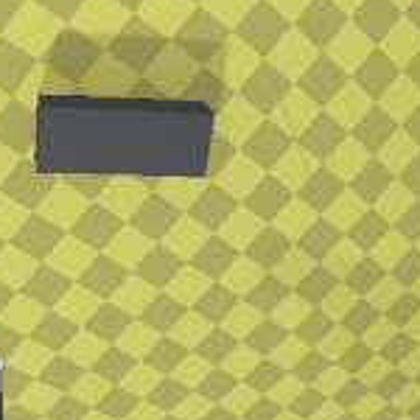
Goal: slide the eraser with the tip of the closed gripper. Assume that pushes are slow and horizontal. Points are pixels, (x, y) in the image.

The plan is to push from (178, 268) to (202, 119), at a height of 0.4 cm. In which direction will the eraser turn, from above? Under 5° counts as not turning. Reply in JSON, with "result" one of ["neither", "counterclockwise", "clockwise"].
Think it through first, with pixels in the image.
In the image, it goes mostly up.
The center of mass is at (123, 136).
The push's line passes right of the center of mass.
Pushing up, right of the center of mass, turns it counterclockwise.
Answer: {"result": "counterclockwise"}
